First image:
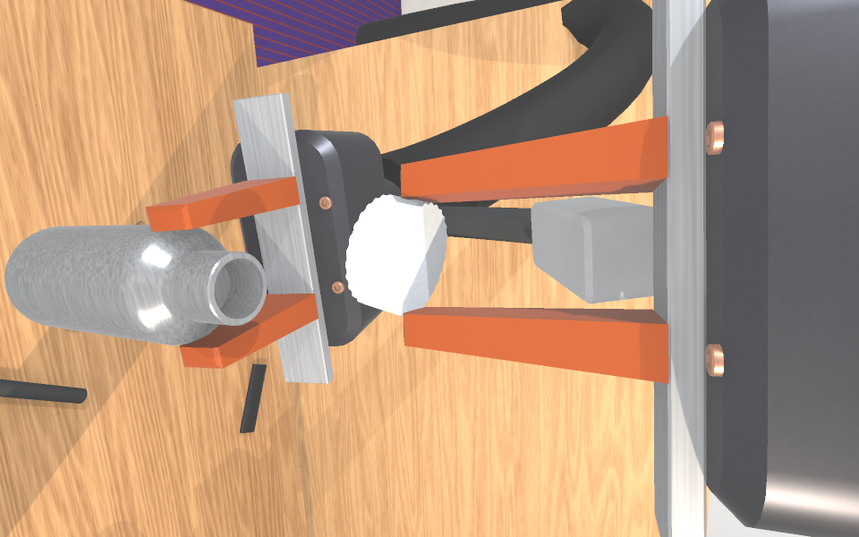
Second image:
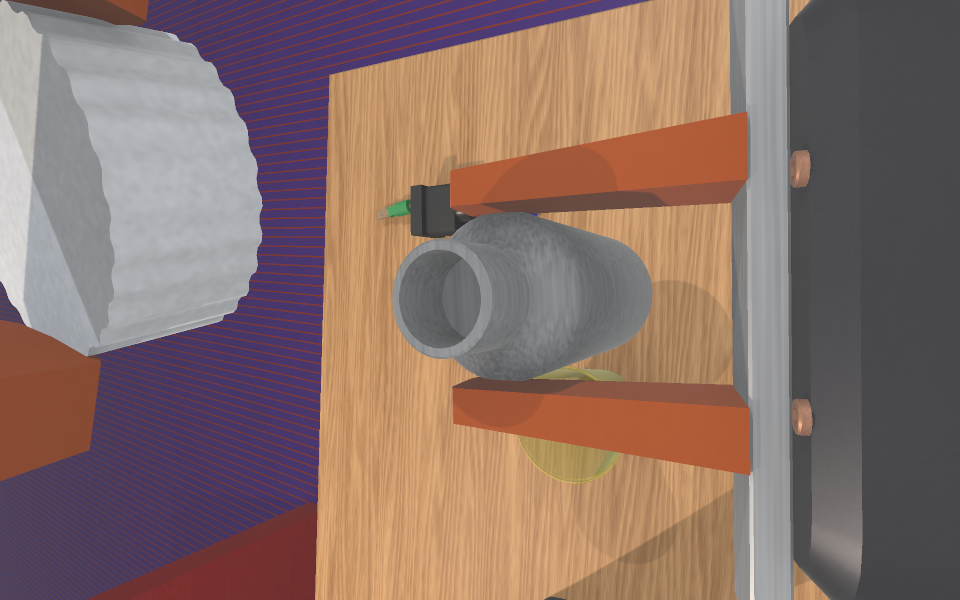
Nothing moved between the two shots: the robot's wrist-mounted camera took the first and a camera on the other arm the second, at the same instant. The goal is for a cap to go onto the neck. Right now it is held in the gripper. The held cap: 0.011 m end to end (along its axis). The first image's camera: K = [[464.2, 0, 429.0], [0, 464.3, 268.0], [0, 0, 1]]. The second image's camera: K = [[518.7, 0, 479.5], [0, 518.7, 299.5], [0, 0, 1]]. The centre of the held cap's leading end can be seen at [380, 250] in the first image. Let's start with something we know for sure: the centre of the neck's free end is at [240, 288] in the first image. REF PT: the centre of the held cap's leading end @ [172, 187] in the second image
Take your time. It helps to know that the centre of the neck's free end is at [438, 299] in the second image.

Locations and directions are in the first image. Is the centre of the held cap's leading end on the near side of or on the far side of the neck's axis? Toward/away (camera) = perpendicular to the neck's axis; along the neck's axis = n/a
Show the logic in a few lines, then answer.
The first image: leading end at [380, 250], neck at [240, 288]
The second image: leading end at [172, 187], neck at [438, 299]
Let g be the gap along the axis, d the offset away from the first image's camera, and s the offset downward in the first image
s ≈ -11.5 mm
In the first image it looks 30.0 mm out along the axis: 0.67 g + 0.74 d + 0.04 s = 30.0
In the second image it looks 24.6 mm out along the axis: 0.57 g - 0.78 d + 0.26 s = 24.6
Solving: g = 46.8 mm, d = -1.2 mm
=> near side

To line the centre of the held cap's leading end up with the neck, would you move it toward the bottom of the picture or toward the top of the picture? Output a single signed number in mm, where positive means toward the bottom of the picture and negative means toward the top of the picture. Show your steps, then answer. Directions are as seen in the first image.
Leading end at [380, 250], neck at [240, 288]
Gap along the axis ≈ 46.8 mm
Pushed straight on, it lands at [238, 247]
Its miss has a component of 40.6 px toward the top of the picture
Scale that way ≈ 3.54 px/mm
Offset = 40.6 / 3.54 = 11.5 mm
=> 11.5

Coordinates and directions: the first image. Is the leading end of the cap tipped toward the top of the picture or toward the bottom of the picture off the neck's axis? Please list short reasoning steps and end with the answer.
Leading end at [380, 250]
10 mm back along its center line: [416, 259]
If it were straight, that would be at [417, 250]
The difference has a component of 8.9 px toward the bottom of the picture
At about 4.37 px/mm, that's 8.9 / 4.37 = 2.0 mm
Its rear end leans asin(2.0 / 10) = 12° that way, so its leading end points toward the top of the picture
=> up
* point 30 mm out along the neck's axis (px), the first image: [325, 294]
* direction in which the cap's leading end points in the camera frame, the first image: [-0.88, -0.23, 0.42]
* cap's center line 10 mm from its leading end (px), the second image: [42, 192]
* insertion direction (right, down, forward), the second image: [0.50, -0.02, 0.87]
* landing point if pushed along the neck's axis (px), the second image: [447, 233]
